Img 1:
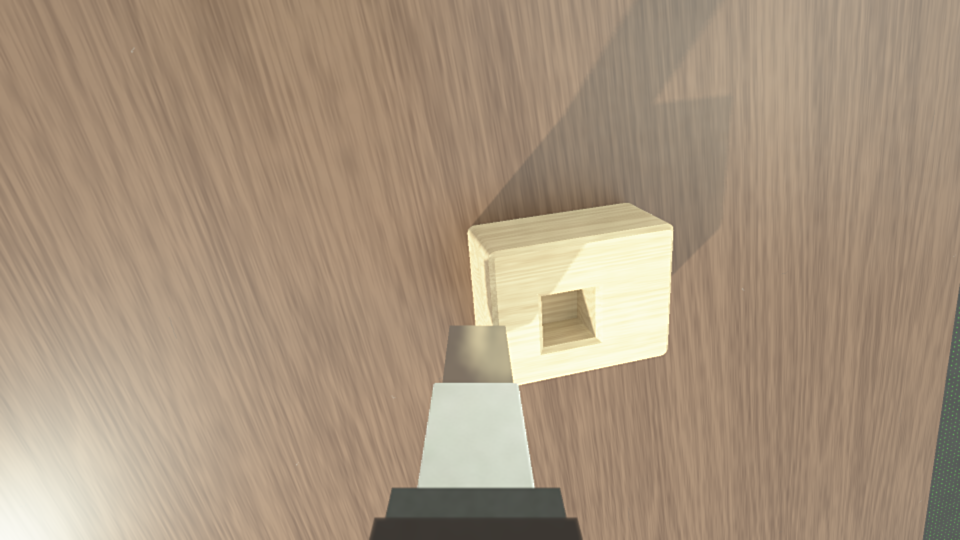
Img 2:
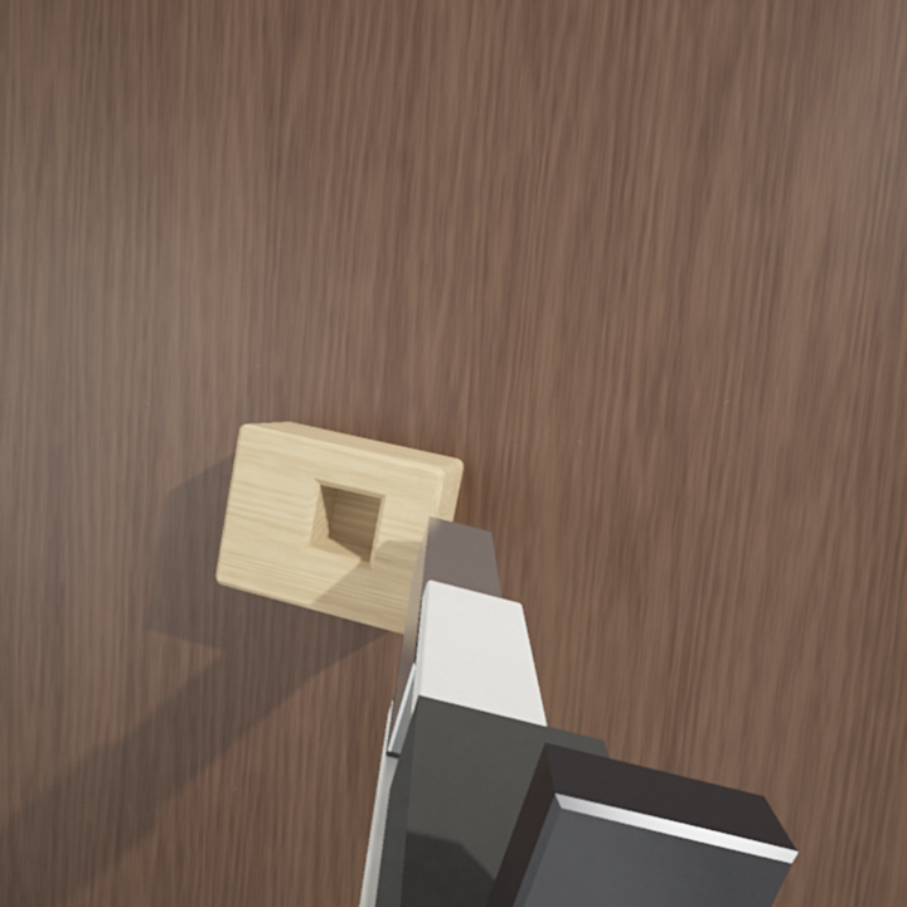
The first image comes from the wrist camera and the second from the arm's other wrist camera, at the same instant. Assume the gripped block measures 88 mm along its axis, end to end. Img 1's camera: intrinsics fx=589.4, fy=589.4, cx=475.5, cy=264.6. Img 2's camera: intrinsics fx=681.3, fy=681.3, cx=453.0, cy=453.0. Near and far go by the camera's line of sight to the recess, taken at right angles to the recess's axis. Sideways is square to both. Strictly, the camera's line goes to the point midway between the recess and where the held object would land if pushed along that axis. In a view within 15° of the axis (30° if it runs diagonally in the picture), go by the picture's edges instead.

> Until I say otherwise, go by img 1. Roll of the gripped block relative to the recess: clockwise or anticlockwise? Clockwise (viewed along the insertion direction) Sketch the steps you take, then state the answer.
Across its tip, its midline runs from [451, 351] to [503, 351]
Matched to the recess, that would run from [451, 353] to [503, 348]
So it's rolled about 5° clockwise
Answer: Clockwise

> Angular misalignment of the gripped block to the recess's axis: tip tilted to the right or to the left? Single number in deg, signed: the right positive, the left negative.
8

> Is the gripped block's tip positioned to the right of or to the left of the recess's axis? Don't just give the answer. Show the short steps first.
Tip at [477, 351], recess at [571, 319]
Gap along the axis ≈ 7.8 mm
Pushed straight in, it lands at [472, 341]
Its miss has a component of 93.2 px to the left
Scale that way ≈ 2.53 px/mm
Offset = 93.2 / 2.53 = 36.8 mm
Answer: Left

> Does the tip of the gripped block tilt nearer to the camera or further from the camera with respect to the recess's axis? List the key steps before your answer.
Tip at [477, 351]
20 mm back along its center line: [477, 373]
If it were straight, that would be at [491, 378]
The difference has a component of 10.9 px nearer to the camera
At about 2.45 px/mm, that's 10.9 / 2.45 = 4.4 mm
Its back end leans asin(4.4 / 20) = 13° that way, so its tip points further from the camera
Answer: Further
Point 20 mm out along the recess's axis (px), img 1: [591, 342]
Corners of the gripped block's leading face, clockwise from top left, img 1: [451, 326], [503, 326], [503, 375], [451, 375]
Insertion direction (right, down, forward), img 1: [-0.24, -0.34, 0.91]
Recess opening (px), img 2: [342, 524]
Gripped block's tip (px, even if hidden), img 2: [451, 552]
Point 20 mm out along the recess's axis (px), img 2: [320, 535]
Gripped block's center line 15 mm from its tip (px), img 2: [451, 571]
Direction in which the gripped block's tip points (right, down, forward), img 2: [0.00, -0.24, 0.97]
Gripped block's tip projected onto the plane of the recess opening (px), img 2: [456, 547]
